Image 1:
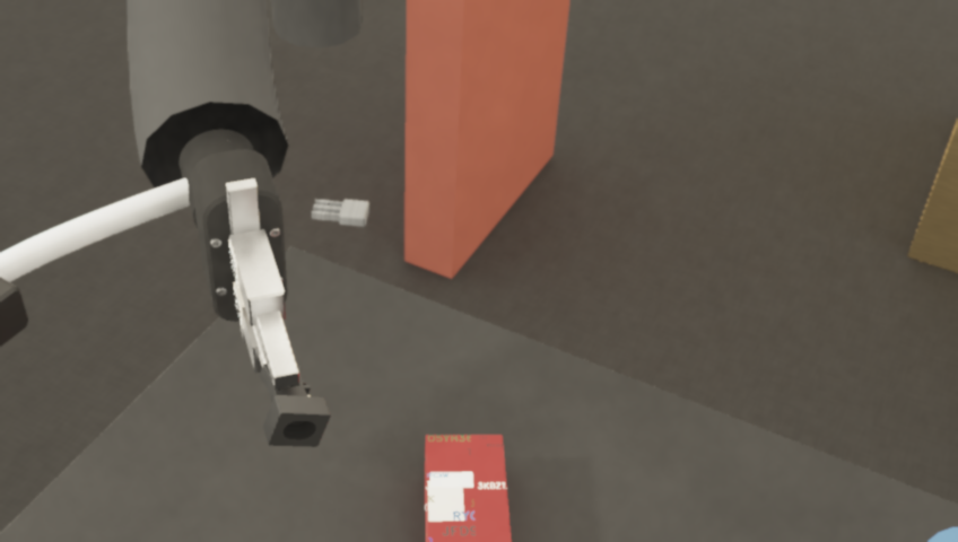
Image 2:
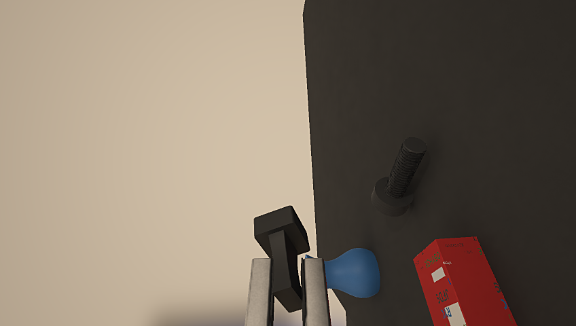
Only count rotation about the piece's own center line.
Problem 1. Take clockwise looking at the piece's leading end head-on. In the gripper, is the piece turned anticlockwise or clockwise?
clockwise
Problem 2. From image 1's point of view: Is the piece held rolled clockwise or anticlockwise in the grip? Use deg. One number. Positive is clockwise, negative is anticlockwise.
21
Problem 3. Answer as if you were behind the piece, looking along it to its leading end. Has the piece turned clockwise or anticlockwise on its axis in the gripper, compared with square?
anticlockwise
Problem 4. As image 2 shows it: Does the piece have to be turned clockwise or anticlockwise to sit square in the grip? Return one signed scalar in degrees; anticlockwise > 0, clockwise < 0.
-21
